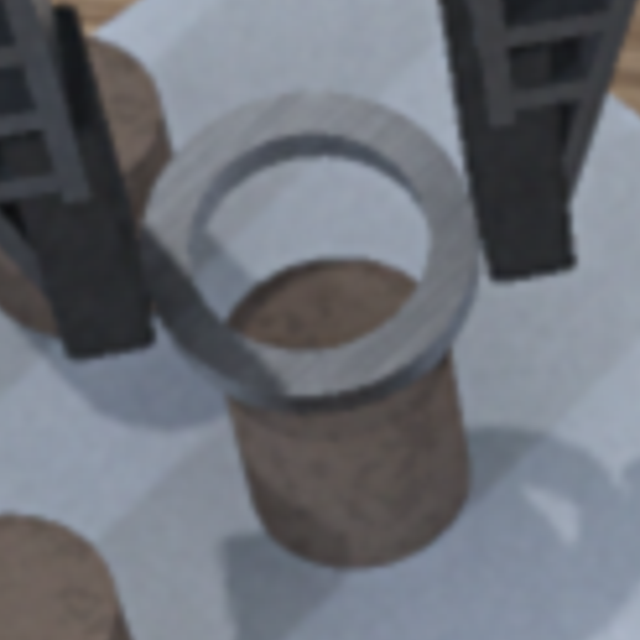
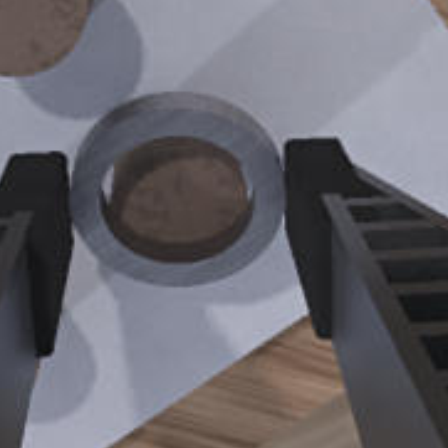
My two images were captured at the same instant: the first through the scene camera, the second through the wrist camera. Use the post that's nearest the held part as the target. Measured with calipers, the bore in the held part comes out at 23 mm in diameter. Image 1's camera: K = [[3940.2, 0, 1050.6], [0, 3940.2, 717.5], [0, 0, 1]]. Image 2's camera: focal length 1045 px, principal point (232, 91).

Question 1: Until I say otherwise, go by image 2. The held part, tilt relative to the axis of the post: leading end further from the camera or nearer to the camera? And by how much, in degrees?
nearer, 14°

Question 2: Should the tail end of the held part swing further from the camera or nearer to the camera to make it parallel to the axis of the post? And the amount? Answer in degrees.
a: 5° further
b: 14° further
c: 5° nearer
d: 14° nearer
d

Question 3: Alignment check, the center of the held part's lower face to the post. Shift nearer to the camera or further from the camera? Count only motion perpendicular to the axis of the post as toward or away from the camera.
further

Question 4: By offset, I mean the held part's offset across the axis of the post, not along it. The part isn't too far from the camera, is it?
No, it isn't.
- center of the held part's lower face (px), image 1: (316, 264)
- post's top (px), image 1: (333, 347)
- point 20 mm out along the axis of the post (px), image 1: (305, 217)
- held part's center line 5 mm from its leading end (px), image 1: (309, 242)
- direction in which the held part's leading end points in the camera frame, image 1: [-0.05, 0.31, 0.95]
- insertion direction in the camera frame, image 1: [-0.03, 0.52, 0.85]
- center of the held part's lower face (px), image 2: (178, 182)
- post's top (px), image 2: (180, 217)
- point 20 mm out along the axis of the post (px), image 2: (182, 272)
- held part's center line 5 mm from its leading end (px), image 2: (177, 201)
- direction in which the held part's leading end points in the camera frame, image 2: [-0.04, -0.48, 0.87]
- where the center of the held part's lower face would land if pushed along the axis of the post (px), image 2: (177, 173)
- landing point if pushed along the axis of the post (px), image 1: (321, 288)

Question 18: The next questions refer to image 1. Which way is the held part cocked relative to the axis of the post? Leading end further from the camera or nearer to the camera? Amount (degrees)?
further, 14°
